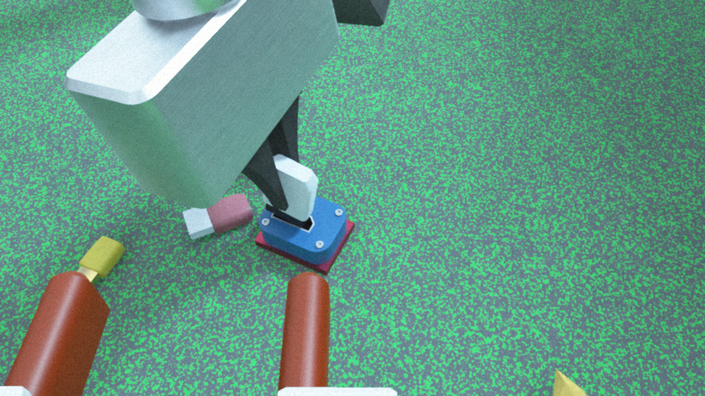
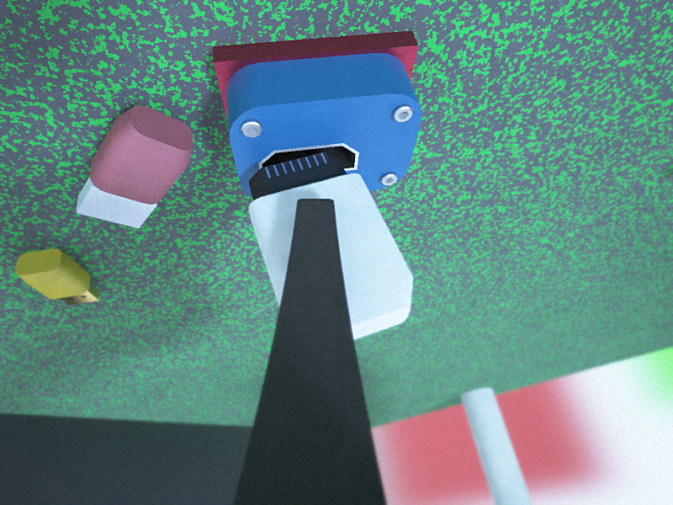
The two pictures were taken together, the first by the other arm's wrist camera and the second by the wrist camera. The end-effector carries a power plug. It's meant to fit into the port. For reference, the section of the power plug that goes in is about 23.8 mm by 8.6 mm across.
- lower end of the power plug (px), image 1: [287, 213]
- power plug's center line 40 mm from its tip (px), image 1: [291, 174]
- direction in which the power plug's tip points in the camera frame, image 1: [-0.15, 0.54, 0.83]
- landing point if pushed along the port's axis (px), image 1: [287, 215]
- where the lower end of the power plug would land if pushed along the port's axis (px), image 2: [293, 163]
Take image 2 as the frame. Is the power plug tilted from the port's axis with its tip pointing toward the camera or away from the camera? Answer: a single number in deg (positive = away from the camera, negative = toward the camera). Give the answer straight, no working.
1
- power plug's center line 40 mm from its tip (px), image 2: [351, 306]
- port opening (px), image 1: [294, 217]
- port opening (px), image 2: [309, 161]
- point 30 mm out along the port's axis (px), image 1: [288, 186]
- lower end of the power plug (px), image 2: [294, 170]
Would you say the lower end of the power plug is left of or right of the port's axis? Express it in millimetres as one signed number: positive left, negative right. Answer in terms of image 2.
4.2
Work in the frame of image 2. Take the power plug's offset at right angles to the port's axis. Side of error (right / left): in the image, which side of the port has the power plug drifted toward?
Left
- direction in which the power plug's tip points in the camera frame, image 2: [-0.35, -0.81, 0.48]
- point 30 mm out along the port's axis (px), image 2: [328, 262]
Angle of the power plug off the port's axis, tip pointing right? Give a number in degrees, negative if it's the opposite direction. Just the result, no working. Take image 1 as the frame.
-9
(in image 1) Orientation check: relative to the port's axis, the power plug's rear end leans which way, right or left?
right
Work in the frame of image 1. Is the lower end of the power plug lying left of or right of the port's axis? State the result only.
left
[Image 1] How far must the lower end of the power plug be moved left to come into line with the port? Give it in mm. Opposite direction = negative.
-3.5
